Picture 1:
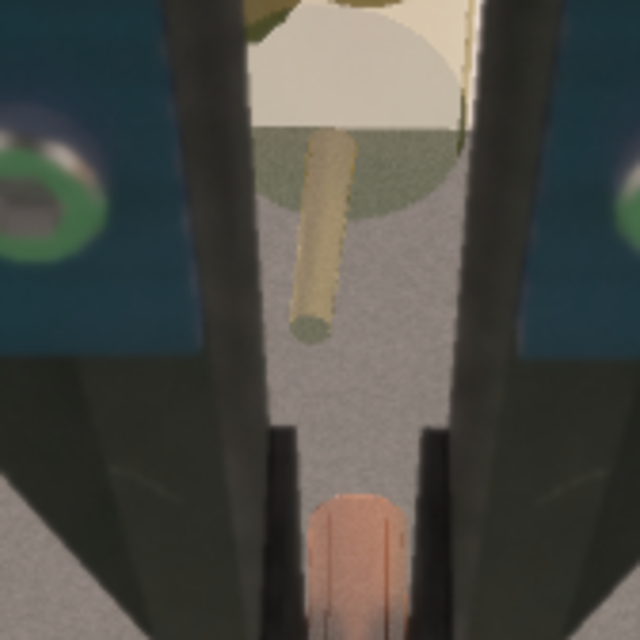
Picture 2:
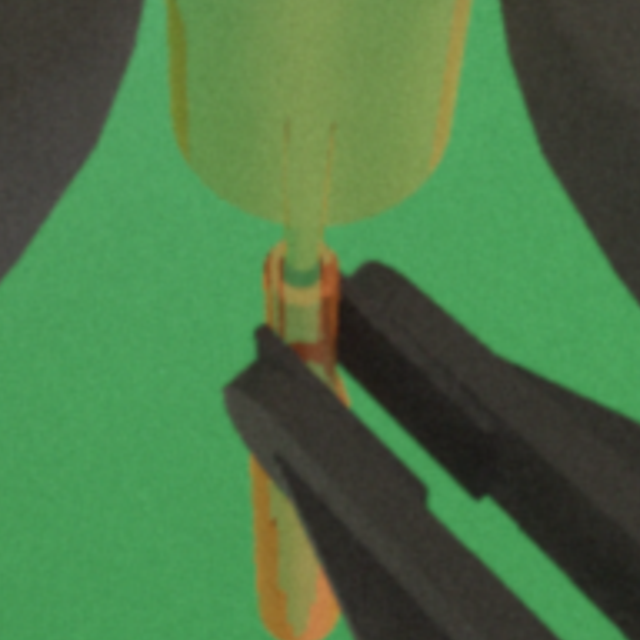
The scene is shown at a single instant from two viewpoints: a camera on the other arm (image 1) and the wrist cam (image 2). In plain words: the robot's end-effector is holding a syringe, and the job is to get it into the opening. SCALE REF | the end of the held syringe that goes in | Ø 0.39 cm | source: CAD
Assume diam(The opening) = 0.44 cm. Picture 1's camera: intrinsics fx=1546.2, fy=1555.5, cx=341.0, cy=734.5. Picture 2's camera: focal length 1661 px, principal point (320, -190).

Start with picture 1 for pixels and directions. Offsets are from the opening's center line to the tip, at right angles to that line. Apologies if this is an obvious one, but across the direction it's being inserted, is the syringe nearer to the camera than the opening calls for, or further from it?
nearer
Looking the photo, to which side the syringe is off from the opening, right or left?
Left
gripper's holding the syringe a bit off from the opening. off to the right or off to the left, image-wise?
to the left
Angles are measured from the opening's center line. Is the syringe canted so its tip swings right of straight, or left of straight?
Left
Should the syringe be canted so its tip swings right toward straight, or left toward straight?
Right
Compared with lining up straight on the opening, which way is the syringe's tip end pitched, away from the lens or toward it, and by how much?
Toward the lens, 2°
